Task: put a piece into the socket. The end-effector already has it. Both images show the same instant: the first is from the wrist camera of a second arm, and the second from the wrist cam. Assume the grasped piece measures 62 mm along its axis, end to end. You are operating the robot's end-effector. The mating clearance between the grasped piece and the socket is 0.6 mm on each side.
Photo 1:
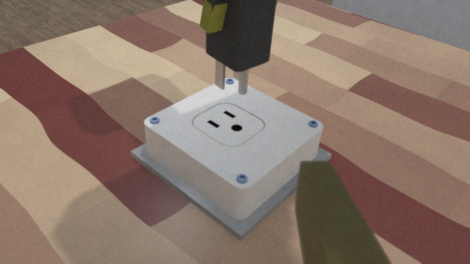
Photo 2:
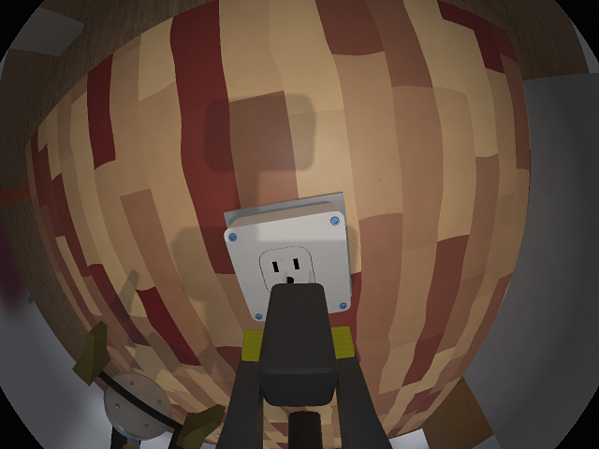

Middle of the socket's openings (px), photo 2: [287, 272]
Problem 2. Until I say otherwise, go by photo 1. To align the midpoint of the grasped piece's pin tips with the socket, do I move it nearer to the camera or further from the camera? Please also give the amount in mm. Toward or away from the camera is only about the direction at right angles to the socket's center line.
Nearer, 7.1 mm
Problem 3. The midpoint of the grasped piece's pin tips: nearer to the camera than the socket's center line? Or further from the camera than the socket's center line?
Further
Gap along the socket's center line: 17.9 mm
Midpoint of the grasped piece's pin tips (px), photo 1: [235, 87]
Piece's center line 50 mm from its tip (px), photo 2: [298, 363]
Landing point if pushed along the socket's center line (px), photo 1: [233, 115]
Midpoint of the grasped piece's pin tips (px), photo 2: [298, 284]
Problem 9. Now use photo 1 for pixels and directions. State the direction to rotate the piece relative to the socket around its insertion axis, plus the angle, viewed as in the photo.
counterclockwise, 9°
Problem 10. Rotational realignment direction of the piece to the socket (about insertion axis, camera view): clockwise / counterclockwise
counterclockwise
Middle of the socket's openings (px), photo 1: [228, 123]
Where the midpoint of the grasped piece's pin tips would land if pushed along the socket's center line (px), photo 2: [298, 267]
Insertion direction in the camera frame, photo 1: [-0.05, 0.79, 0.61]
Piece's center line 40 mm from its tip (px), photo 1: [240, 13]
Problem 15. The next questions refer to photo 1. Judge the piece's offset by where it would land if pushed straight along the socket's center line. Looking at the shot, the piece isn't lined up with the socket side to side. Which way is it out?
Right
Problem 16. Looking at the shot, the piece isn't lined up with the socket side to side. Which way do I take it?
Left
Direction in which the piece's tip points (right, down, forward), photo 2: [-0.01, -0.32, 0.95]
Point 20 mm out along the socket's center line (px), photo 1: [230, 91]
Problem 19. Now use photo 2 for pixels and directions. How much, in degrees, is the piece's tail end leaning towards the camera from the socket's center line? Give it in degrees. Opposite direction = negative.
0
